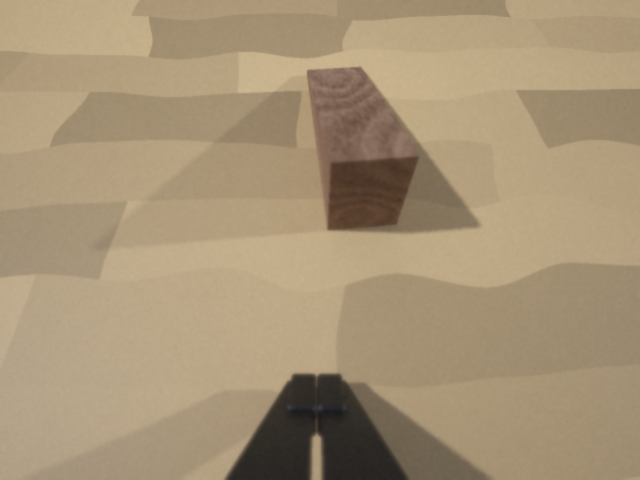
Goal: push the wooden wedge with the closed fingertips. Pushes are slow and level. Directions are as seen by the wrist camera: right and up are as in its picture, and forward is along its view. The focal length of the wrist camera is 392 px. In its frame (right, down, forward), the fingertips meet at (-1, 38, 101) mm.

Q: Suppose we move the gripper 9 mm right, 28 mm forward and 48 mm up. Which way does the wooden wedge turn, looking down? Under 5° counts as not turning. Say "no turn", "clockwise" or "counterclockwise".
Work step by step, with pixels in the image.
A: The push goes from (316, 386) to (343, 207).
In the image, it goes mostly up.
The center of mass is at (352, 140). Projected to the push's height, it's at (351, 150).
The push's line passes through the center of mass.
Pushing up, through the center of mass, slides it with almost no turn.
Answer: no turn
